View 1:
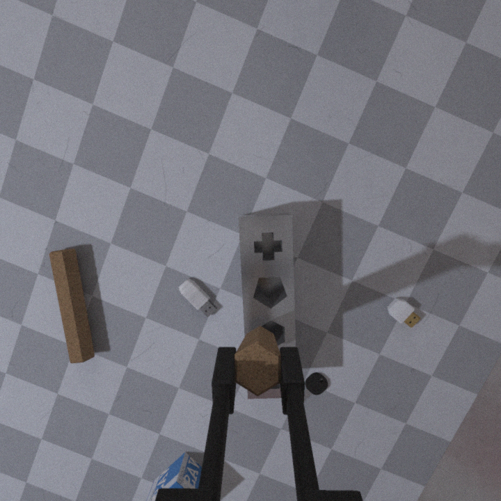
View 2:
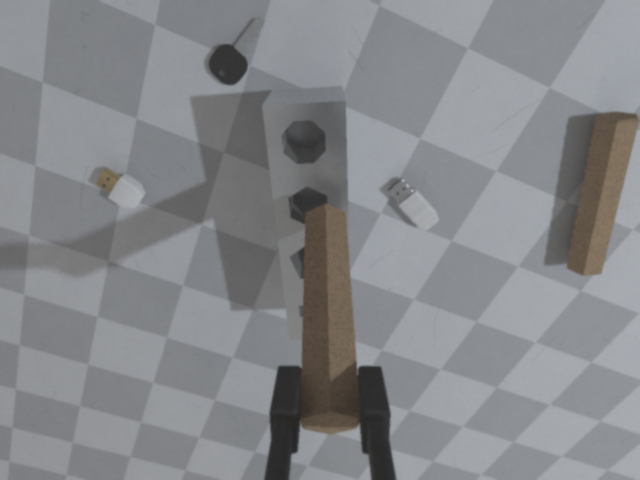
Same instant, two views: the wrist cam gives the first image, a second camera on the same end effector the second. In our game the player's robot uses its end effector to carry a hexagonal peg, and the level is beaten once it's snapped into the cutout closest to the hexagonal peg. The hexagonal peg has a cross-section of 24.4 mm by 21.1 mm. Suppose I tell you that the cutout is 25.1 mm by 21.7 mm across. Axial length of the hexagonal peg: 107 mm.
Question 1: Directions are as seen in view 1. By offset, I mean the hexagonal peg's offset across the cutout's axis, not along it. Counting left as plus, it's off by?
10 mm
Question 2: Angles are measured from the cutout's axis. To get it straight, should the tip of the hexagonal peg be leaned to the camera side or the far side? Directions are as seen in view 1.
Lean it 18° to the camera side.
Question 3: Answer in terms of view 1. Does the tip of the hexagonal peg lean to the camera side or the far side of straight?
It leans to the far side, by 18°.
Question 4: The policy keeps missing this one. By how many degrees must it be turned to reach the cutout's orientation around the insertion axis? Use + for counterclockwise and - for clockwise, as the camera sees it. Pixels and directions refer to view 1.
2°
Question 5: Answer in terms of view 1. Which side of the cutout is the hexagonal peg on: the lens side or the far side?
the lens side
